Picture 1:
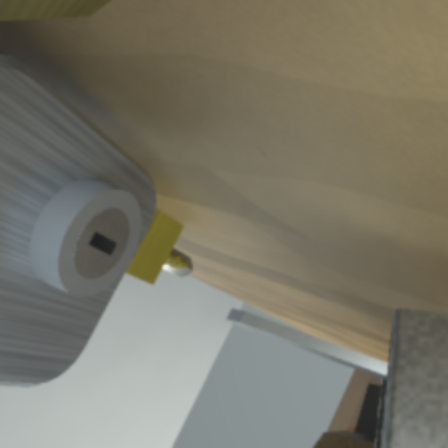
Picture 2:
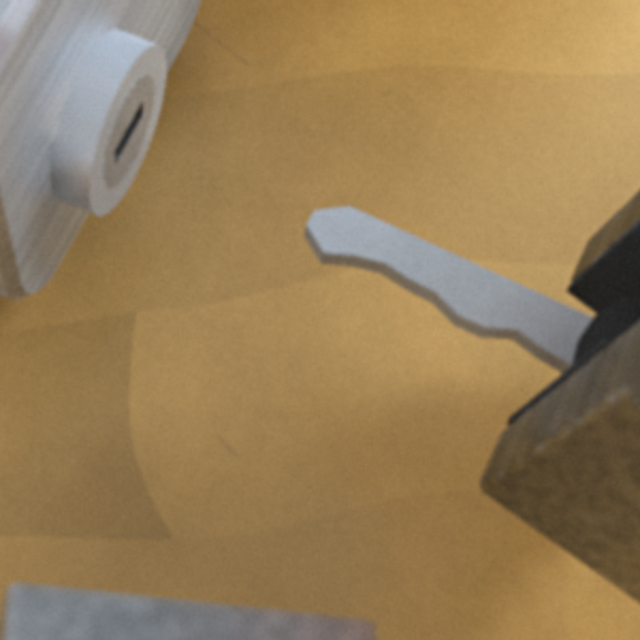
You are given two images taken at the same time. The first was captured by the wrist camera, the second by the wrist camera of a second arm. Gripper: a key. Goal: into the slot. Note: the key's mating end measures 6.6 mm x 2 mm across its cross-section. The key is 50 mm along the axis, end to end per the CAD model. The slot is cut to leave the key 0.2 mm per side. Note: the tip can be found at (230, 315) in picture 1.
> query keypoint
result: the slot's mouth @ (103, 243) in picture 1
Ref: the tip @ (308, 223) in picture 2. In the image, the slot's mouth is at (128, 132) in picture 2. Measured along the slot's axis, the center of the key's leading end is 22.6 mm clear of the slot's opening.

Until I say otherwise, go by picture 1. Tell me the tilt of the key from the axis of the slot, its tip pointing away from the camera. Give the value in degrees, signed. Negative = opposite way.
-1
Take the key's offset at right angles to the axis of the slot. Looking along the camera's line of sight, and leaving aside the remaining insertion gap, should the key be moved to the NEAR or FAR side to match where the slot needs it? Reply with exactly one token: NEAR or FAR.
NEAR
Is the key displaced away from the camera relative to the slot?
Yes
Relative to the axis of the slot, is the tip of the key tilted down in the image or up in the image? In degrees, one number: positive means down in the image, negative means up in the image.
3
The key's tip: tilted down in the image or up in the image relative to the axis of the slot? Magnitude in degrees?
Down, 3°
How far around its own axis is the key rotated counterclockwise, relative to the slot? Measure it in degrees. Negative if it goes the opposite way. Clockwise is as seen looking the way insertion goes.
-5
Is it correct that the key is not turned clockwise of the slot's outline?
No
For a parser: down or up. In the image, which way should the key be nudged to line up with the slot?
up
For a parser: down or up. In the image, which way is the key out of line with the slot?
down
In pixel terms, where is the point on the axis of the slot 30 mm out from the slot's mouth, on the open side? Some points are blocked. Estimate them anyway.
(271, 315)
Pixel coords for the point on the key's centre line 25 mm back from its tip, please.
(369, 365)
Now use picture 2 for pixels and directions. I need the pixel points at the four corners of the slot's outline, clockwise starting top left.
(142, 100), (143, 113), (115, 163), (113, 150)
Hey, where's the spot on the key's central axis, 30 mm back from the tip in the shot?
(574, 345)
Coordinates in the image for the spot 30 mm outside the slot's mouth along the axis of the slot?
(384, 234)
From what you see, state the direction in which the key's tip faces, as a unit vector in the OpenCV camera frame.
[-0.89, -0.44, 0.10]
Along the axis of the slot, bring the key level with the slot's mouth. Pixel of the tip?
(113, 144)
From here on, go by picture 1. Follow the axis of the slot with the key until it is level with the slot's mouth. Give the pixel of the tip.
(107, 262)
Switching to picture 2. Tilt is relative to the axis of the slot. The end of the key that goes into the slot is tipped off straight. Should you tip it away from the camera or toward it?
away
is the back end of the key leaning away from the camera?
yes
